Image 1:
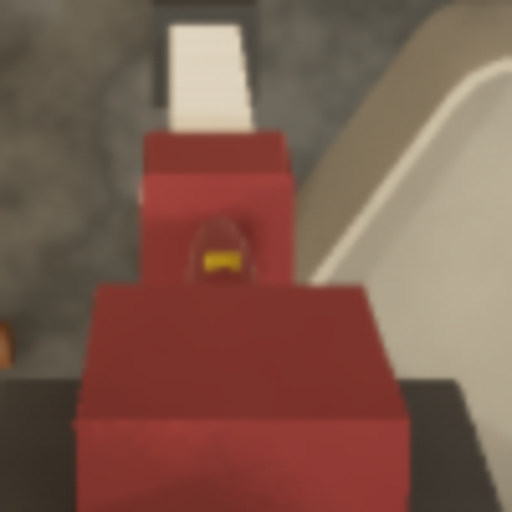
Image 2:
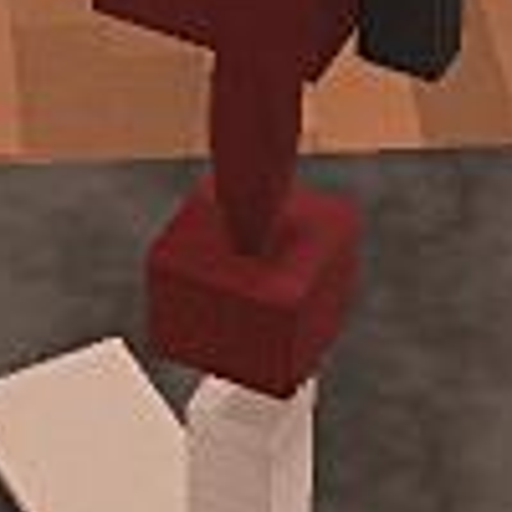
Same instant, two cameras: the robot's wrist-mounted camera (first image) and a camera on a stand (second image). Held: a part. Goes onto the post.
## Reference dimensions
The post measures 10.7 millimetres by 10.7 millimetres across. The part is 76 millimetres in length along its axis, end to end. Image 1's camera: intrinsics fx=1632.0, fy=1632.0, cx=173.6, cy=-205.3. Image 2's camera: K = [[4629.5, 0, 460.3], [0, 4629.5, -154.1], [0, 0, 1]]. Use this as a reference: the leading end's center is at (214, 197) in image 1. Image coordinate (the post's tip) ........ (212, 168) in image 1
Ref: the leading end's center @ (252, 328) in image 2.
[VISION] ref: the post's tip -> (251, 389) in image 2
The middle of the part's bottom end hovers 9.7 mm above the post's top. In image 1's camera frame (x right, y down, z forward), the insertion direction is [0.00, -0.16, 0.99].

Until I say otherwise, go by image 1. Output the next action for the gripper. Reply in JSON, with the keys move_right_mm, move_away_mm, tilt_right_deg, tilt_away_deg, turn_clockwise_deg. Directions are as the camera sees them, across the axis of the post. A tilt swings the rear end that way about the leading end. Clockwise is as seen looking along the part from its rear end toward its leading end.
{"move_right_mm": 0.0, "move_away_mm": 0.0, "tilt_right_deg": 0, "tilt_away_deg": 0, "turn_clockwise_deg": 0}
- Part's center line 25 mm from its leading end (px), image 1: (220, 286)
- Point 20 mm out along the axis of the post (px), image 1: (216, 231)
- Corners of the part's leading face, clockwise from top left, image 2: (216, 252), (360, 303), (289, 405), (142, 353)
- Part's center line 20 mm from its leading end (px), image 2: (254, 195)
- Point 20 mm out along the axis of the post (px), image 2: (253, 260)
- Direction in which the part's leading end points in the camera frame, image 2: [-0.04, 0.79, 0.62]
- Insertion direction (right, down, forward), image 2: [-0.04, 0.79, 0.62]
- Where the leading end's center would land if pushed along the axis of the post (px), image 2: (251, 389)
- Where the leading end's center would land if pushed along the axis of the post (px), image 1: (212, 168)
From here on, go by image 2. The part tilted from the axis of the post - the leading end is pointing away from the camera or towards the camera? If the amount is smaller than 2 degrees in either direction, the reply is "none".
none
